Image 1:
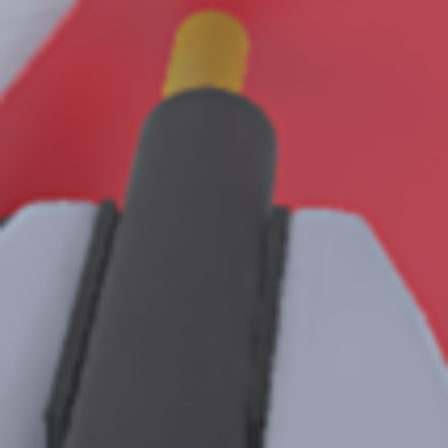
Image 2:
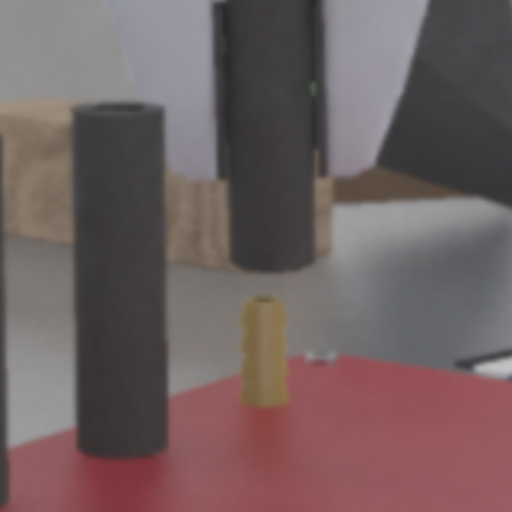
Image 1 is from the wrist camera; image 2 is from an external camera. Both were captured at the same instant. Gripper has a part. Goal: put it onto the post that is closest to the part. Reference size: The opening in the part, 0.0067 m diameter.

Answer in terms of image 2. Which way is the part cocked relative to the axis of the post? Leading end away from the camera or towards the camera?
away
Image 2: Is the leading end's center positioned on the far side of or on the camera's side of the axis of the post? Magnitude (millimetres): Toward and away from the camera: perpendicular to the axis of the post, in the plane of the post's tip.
0.1 mm to the camera's side
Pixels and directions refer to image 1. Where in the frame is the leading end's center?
(209, 144)
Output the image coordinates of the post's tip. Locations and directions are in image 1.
(198, 114)
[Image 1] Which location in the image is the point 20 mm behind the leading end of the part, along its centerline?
(181, 304)
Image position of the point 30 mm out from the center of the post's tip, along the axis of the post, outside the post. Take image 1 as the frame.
(155, 332)
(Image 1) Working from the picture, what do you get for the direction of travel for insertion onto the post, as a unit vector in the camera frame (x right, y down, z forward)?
[-0.06, -0.36, 0.93]
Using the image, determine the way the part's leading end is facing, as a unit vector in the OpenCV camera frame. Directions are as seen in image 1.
[-0.05, -0.42, 0.91]
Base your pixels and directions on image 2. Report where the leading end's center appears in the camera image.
(272, 262)
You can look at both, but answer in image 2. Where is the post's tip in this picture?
(262, 299)
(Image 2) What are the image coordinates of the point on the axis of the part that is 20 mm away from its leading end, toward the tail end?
(270, 106)
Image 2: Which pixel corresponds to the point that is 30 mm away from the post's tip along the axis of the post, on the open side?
(260, 63)
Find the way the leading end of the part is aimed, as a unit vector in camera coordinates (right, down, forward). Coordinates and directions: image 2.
[0.02, 0.99, 0.16]
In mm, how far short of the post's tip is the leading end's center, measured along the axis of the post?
4.8 mm
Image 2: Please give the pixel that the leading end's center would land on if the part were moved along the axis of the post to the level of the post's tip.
(272, 299)
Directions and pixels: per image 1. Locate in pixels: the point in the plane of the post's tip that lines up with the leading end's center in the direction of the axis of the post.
(214, 115)
